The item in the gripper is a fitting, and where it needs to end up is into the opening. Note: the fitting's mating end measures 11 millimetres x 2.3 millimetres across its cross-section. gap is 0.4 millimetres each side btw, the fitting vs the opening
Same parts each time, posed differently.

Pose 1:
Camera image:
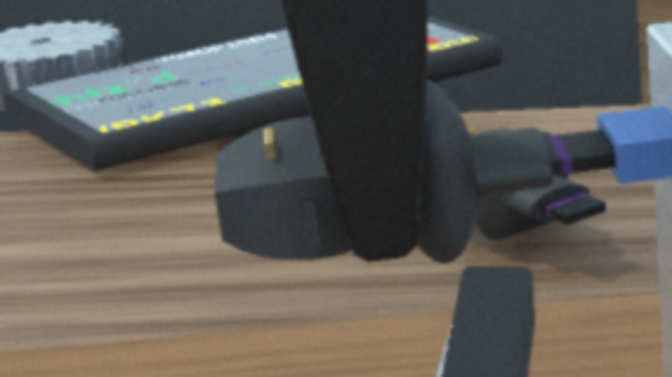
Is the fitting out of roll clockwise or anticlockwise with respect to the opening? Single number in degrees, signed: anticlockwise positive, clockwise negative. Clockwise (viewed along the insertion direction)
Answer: 0
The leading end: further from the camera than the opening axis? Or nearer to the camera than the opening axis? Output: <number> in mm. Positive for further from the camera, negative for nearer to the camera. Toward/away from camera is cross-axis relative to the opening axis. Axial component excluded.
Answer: 0
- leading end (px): x=607, y=148

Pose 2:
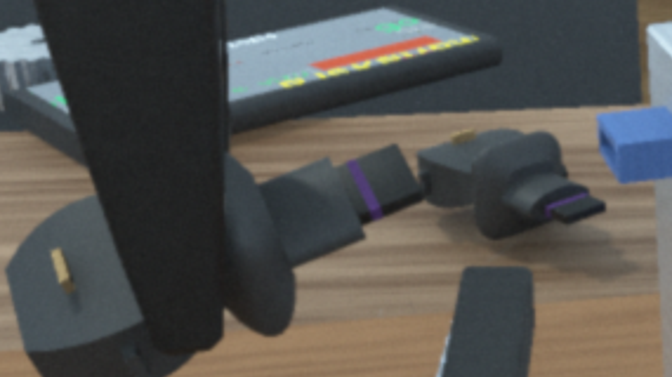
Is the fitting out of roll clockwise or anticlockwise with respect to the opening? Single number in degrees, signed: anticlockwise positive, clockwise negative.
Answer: -23
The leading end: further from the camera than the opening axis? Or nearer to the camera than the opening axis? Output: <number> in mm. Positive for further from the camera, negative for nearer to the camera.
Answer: 0
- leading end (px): x=410, y=171

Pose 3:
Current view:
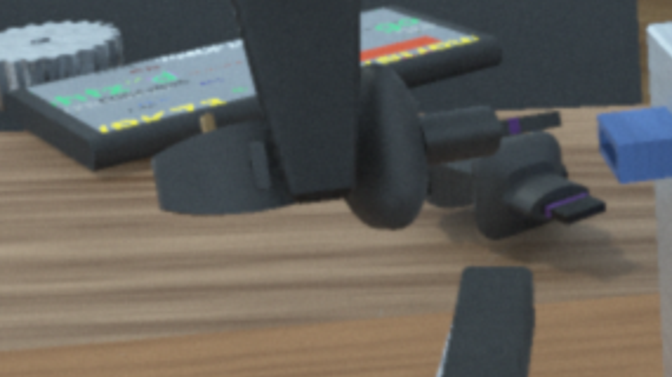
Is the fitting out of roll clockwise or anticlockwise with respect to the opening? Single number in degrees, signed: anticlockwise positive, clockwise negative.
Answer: +20
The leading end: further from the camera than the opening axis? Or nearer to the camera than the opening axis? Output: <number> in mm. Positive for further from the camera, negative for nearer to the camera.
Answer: 0
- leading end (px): x=550, y=120

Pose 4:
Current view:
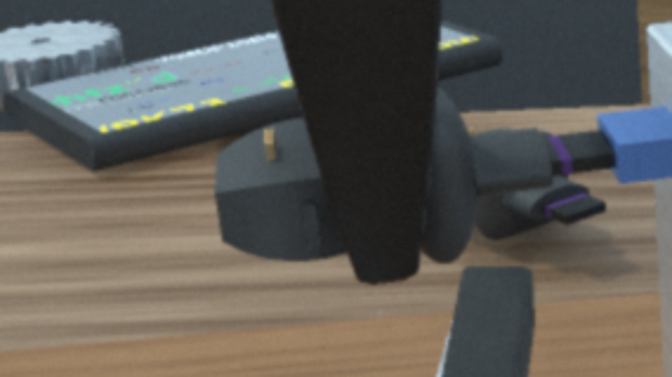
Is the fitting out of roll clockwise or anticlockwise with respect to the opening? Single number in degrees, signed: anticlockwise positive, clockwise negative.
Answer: 0
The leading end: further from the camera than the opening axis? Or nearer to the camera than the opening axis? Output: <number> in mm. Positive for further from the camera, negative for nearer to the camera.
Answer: 0
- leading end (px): x=606, y=148

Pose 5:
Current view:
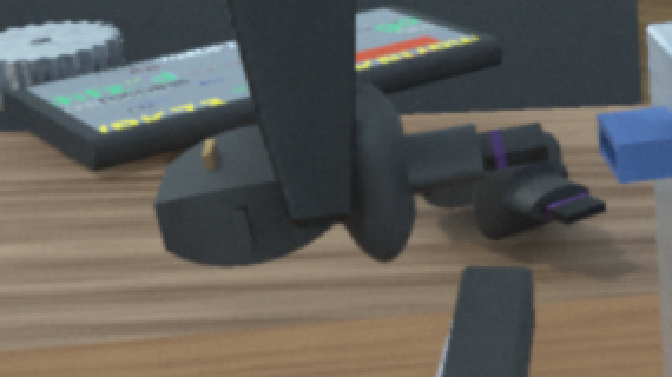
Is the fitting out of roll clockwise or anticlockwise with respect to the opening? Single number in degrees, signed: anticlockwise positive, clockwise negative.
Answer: 0
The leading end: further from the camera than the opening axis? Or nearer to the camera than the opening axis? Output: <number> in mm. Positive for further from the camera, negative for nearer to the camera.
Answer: +4
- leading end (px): x=544, y=140

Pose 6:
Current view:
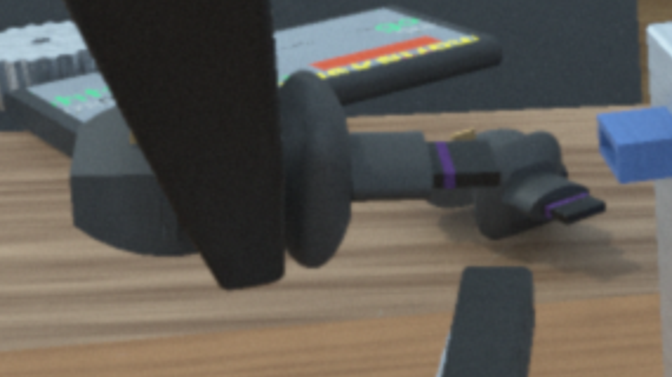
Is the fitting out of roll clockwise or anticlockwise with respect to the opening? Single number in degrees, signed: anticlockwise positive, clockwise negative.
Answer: -5
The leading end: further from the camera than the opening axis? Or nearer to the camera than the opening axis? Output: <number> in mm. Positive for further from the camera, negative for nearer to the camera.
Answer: -5
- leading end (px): x=494, y=162

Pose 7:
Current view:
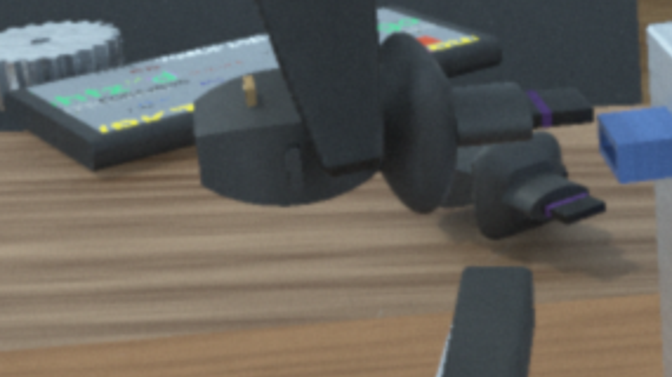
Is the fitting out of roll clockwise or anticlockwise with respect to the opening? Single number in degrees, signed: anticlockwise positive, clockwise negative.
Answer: 0
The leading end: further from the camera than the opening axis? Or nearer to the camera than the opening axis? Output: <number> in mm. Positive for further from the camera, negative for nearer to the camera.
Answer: +3
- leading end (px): x=584, y=104

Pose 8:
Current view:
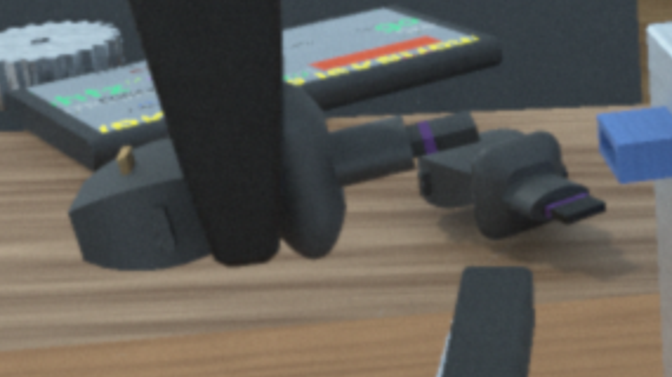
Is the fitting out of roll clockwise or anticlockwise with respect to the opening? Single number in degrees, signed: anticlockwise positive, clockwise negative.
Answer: +5
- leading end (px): x=474, y=125
